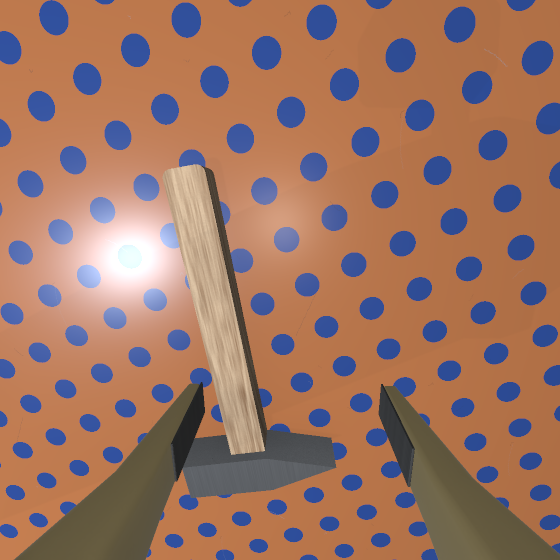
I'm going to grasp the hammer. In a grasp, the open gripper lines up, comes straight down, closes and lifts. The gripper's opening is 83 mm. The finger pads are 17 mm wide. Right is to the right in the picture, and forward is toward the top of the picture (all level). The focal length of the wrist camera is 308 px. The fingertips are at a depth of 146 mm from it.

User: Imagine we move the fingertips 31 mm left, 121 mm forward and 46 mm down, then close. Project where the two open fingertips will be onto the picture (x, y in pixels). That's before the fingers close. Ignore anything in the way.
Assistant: (154, 140) and (312, 137)

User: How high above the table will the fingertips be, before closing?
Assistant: 9 mm

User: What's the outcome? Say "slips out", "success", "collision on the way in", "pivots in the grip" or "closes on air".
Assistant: closes on air
